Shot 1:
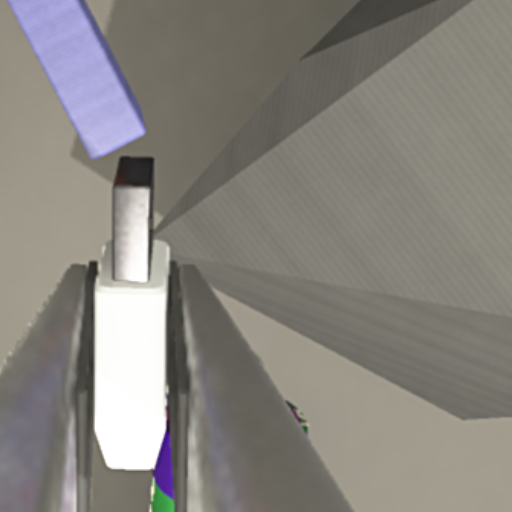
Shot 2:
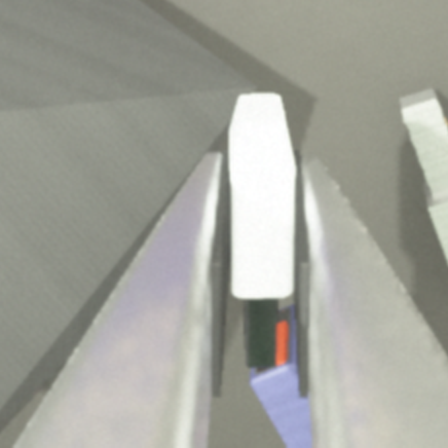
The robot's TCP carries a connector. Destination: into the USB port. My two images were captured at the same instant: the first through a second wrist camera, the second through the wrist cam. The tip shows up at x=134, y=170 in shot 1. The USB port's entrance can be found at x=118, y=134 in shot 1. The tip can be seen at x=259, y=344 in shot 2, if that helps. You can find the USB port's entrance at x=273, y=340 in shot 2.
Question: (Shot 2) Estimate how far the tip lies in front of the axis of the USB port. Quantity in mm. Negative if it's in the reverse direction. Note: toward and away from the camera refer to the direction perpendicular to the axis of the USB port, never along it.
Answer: 5.1
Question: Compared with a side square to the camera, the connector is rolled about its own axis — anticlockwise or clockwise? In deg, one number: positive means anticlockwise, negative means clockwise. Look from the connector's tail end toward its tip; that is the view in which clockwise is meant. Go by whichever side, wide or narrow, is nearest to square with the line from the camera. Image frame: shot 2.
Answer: 3
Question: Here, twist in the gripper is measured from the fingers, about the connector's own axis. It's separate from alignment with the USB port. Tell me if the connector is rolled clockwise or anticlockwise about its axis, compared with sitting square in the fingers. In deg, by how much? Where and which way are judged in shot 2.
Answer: anticlockwise, 3 degrees
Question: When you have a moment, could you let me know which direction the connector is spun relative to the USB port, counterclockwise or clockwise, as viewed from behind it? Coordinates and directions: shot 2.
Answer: Counterclockwise
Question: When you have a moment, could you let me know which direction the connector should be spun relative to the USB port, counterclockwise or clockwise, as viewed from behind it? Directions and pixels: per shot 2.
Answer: Clockwise
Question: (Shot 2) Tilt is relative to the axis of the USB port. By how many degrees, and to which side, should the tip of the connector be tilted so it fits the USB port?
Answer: 27° to the right
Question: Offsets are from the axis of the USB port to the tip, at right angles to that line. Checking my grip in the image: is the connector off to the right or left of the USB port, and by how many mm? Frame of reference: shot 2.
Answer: Left, 2.0 mm
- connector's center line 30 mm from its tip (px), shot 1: x=132, y=395
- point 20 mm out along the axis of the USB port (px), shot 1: x=188, y=268
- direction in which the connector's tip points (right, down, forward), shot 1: [0.01, -0.99, -0.17]
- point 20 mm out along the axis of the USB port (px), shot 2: x=213, y=235
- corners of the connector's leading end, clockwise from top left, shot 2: x=243, y=321, x=272, y=320, x=277, y=368, x=246, y=369
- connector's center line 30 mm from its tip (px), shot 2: x=260, y=152
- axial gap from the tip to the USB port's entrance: 3.8 mm
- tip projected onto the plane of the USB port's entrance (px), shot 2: x=271, y=364
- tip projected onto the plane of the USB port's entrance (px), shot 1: x=120, y=143
